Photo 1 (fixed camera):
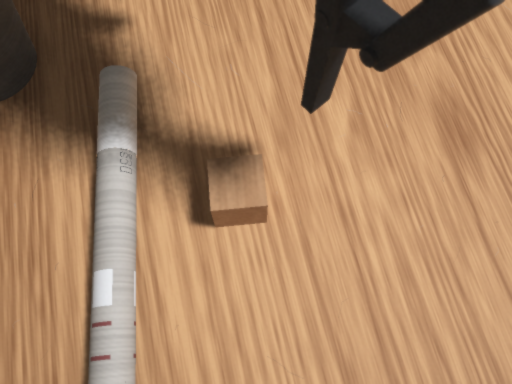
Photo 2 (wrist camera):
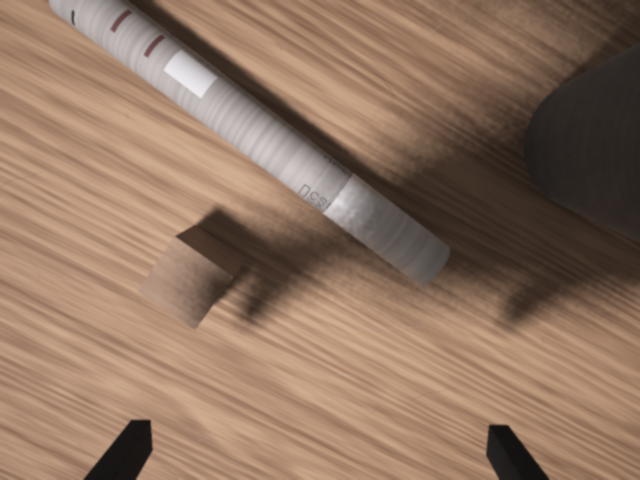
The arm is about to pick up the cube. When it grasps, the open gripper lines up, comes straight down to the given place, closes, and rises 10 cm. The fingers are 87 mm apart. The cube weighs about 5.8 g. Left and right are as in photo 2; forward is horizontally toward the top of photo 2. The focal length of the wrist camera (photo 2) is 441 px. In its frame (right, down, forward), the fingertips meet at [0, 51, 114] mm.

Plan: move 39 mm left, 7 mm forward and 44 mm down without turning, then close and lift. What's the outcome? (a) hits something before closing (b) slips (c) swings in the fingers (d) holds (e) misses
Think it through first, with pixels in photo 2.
Open fingertips: [86, 340] and [331, 343]
Their height above the table: 5 mm
Way in: clear.
Between the pads: nothing. They close 7 mm to the side of it.
Answer: e

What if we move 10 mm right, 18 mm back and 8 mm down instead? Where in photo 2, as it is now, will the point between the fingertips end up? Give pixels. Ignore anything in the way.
[355, 477]

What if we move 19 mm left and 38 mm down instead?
[264, 367]

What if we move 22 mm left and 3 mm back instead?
[234, 448]

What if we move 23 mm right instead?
[406, 438]

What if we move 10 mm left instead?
[279, 437]

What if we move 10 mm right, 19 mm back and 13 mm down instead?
[354, 469]

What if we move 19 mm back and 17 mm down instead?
[319, 456]
